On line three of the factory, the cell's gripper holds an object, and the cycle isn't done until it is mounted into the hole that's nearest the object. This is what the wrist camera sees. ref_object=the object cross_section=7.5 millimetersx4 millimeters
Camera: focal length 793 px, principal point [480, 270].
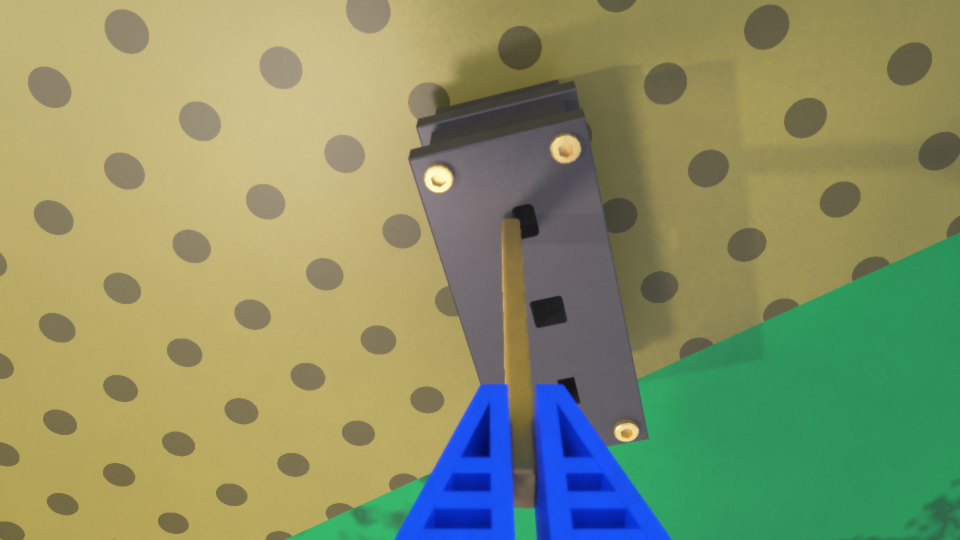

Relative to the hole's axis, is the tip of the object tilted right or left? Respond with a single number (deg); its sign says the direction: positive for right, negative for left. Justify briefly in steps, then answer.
Tip at [510, 232]
50 mm back along its center line: [516, 363]
If it were straight, that would be at [516, 363]
The difference has a component of 0.0 px left
At about 5.75 px/mm, that's 0.0 / 5.75 = 0.0 mm
Its back end leans asin(0.0 / 50) = 0° that way
Answer: 0
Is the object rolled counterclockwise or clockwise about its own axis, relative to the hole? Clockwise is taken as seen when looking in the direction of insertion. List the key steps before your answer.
Across its tip, its midline runs from [503, 232] to [517, 232]
Matched to the hole, that would run from [503, 234] to [517, 231]
So it's rolled about 14° clockwise
Answer: Clockwise
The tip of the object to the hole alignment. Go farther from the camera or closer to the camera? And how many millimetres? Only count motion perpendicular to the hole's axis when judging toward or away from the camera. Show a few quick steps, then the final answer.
Tip at [510, 232], hole at [525, 221]
Gap along the axis ≈ 1.1 mm
Pushed straight in, it lands at [510, 230]
Its miss has a component of 7.8 px farther from the camera
Scale that way ≈ 3.9 px/mm
Offset = 7.8 / 3.9 = 2.0 mm
Answer: Closer, 2.0 mm
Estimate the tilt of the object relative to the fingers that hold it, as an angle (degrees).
3°
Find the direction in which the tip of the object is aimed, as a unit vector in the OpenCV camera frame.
[0.01, -0.50, 0.87]
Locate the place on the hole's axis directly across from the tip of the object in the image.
[525, 223]
